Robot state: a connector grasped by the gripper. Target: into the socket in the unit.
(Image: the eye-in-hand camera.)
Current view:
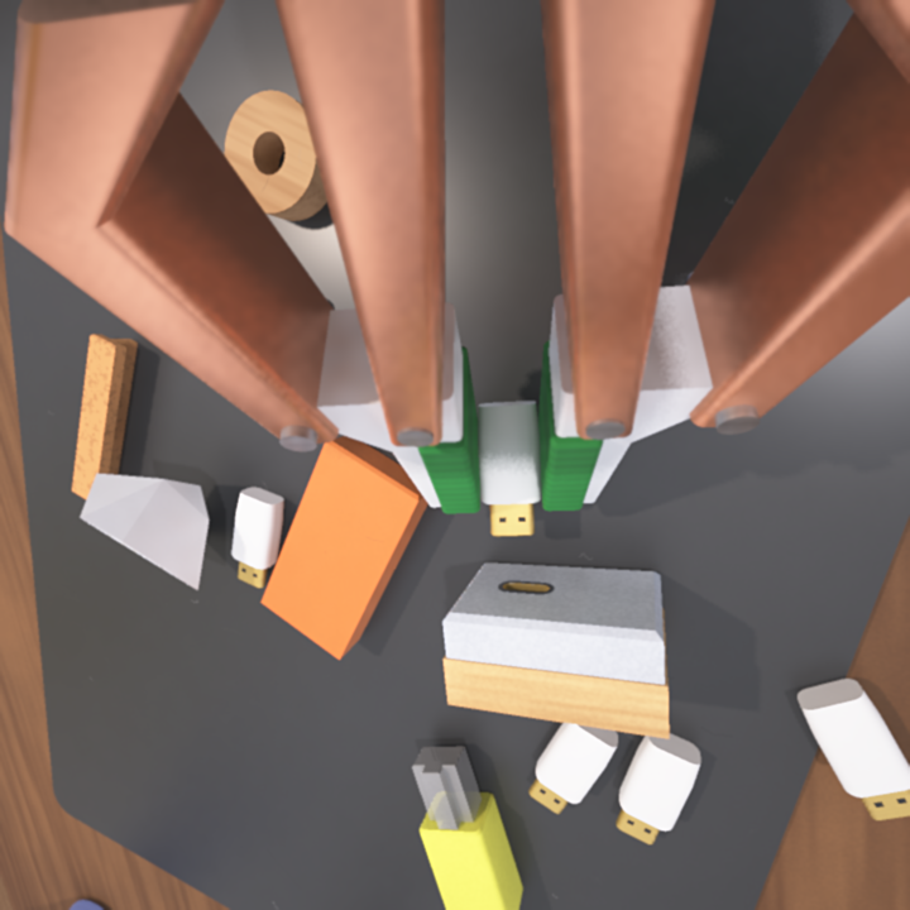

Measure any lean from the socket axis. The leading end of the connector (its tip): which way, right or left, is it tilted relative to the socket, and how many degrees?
Left, 2°
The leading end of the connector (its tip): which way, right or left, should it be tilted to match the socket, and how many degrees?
Right, 2°
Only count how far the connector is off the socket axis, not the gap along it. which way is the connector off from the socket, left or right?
left
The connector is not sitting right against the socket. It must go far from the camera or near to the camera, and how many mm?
Near to the camera, by 0.9 mm.
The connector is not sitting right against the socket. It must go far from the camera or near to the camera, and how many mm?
Near to the camera, by 0.9 mm.
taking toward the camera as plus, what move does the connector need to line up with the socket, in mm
+0.9 mm
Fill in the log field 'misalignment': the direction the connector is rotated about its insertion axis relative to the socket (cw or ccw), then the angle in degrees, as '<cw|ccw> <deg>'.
ccw 15
